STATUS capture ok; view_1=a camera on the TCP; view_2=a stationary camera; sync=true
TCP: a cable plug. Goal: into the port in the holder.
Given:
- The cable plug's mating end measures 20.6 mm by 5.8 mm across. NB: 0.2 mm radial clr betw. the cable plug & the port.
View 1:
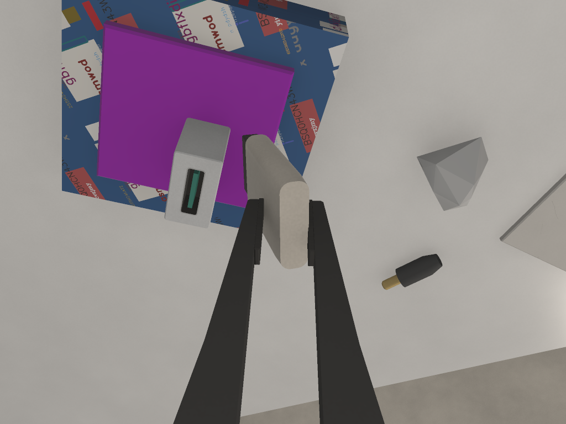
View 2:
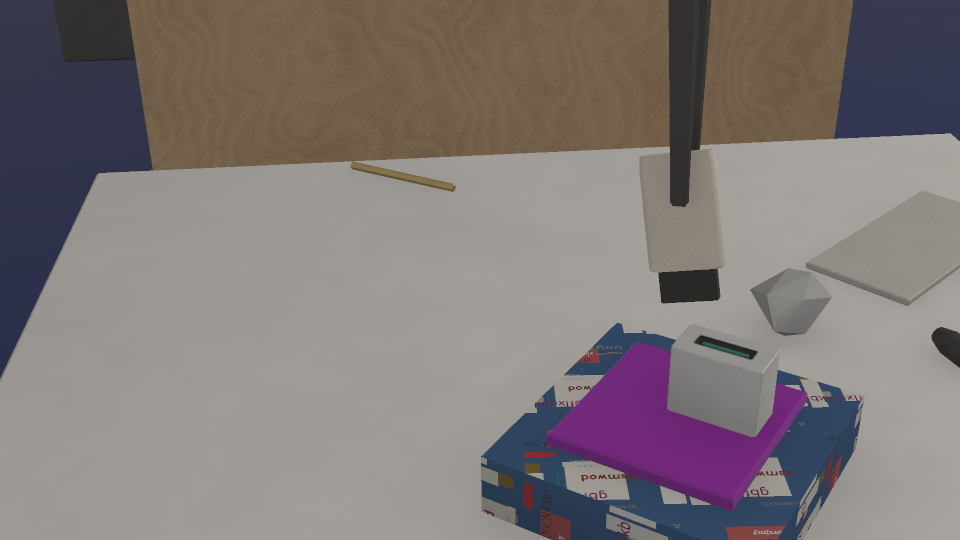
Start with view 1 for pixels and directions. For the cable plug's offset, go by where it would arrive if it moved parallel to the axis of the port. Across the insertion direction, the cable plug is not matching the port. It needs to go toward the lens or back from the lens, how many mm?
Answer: Back from the lens, 20.9 mm.
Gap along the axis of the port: 3.0 mm
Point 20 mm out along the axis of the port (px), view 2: (730,296)
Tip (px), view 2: (690,300)
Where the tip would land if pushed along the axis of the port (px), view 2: (690,307)
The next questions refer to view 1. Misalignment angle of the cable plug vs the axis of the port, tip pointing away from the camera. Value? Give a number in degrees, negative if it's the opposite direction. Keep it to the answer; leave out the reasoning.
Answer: 16.5
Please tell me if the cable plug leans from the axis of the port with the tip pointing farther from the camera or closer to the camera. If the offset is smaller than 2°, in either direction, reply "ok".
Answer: Farther
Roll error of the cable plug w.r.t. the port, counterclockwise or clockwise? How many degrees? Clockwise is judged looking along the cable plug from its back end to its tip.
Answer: Counterclockwise, 13.3°
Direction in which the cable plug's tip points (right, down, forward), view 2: [0.12, 0.98, 0.14]
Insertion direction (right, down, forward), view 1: [0.03, -0.61, 0.79]
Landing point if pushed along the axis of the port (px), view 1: (251,157)
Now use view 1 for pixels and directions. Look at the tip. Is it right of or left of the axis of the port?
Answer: Right
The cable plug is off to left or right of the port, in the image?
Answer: Right
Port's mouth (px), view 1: (192,192)
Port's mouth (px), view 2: (725,347)
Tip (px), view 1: (251,162)
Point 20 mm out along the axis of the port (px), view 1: (182,225)
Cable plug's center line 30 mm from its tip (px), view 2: (682,217)
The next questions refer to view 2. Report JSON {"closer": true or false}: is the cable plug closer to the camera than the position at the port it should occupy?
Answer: {"closer": false}
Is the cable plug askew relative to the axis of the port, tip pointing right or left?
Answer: Right
